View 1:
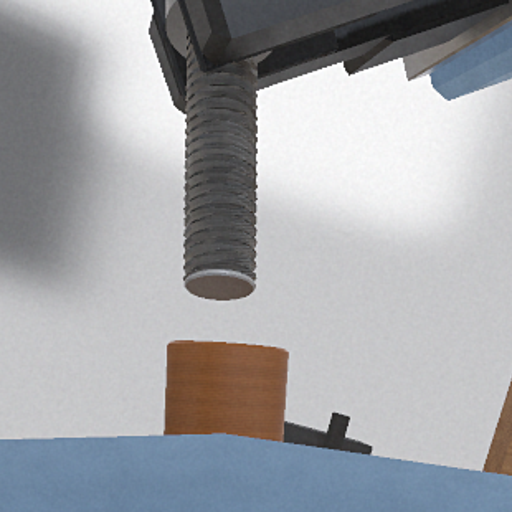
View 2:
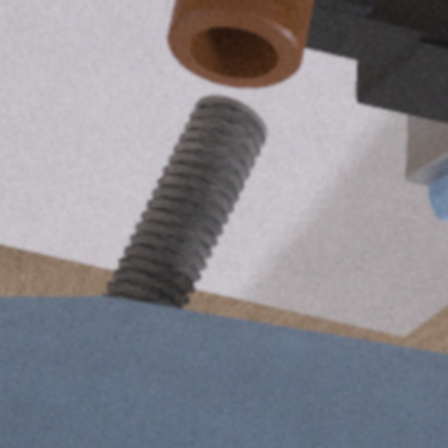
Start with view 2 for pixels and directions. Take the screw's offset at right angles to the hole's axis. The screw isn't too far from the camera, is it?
Yes, it is.
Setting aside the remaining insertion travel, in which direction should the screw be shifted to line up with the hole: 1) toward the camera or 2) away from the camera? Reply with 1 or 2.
1
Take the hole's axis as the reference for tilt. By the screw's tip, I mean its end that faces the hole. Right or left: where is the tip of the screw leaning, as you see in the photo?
right
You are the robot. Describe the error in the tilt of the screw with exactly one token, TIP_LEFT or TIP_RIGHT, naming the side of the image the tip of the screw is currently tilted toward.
TIP_RIGHT
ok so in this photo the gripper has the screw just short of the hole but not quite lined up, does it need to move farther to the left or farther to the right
farther to the left
